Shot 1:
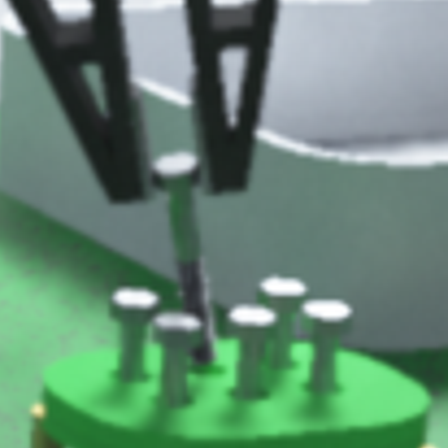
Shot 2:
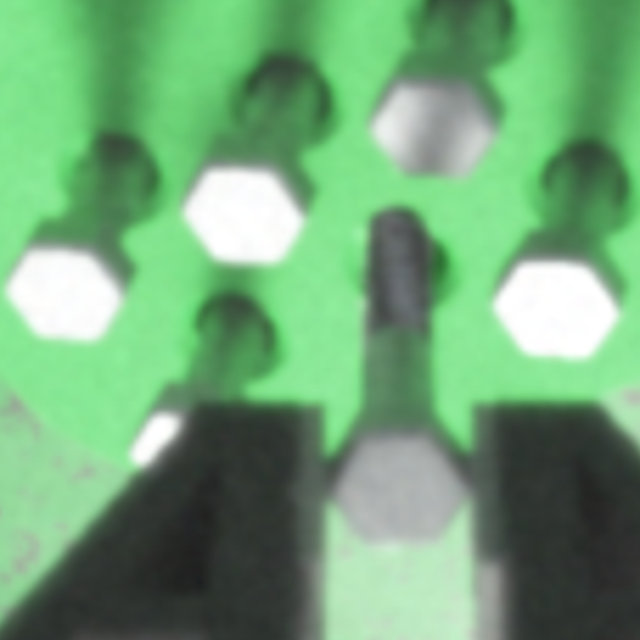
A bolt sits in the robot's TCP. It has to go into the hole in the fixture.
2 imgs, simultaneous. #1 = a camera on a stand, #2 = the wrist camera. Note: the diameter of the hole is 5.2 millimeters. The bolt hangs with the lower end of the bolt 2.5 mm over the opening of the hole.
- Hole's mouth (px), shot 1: (205, 369)
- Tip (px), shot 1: (204, 360)
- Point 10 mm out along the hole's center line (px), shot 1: (209, 301)
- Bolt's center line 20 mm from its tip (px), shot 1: (185, 233)
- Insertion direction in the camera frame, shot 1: [-0.04, 0.98, 0.18]
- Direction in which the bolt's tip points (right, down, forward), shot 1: [0.16, 0.93, 0.34]
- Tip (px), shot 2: (396, 233)
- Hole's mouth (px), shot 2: (403, 265)
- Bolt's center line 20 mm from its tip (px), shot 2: (398, 391)
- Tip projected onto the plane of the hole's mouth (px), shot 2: (404, 209)
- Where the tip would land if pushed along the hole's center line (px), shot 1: (203, 377)
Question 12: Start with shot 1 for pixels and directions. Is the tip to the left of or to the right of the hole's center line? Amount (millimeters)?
Left, 0.2 mm
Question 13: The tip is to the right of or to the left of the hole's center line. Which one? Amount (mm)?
Left, 0.2 mm
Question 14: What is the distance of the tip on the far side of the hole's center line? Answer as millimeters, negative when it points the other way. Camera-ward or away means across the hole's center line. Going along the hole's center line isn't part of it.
-3.9
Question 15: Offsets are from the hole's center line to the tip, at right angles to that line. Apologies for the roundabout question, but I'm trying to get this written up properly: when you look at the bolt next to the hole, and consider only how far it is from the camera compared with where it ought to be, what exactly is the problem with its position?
It's too close to the camera
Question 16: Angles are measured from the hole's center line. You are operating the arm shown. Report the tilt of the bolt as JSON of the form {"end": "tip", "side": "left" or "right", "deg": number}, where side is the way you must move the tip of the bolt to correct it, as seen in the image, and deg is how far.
{"end": "tip", "side": "left", "deg": 11}
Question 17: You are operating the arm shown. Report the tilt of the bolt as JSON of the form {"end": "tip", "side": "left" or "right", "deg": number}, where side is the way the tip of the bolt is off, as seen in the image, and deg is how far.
{"end": "tip", "side": "right", "deg": 11}
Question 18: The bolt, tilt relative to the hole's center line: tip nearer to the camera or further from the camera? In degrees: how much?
Further, 11 degrees
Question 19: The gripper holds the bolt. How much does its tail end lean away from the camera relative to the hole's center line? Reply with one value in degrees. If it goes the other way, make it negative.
-11
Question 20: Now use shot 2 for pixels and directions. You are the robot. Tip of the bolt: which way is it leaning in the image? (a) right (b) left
b
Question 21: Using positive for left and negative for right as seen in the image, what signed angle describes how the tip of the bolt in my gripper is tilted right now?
7°
